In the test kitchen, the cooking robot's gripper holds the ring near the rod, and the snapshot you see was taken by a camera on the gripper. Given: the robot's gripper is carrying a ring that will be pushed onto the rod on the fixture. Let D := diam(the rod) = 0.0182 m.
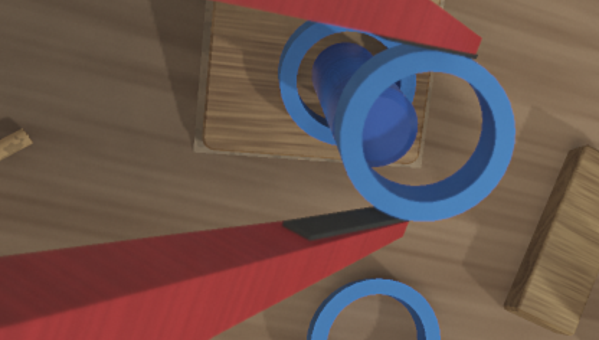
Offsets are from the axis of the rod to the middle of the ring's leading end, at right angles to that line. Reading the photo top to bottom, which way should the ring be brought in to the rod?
Toward the bottom
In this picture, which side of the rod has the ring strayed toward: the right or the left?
It has strayed toward the right.
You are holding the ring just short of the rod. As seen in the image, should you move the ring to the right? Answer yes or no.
No
